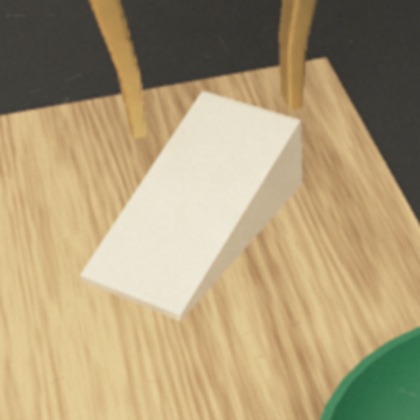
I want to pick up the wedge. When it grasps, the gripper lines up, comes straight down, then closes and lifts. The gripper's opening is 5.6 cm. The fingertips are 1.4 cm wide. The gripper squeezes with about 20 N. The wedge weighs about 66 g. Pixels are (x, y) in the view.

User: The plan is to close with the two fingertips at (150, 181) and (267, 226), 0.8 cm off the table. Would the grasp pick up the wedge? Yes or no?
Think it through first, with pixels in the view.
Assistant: Way in: clear.
The fingers overlap it by 1.5 cm from their tips.
Width at the pads: 4.5 cm
Once gripped, the pads press on it head-on.
Weight: about 66 g
Center of mass: (210, 191), 0.3 cm horizontally from the middle of where it's gripped
The pads can hold that.
Answer: Yes
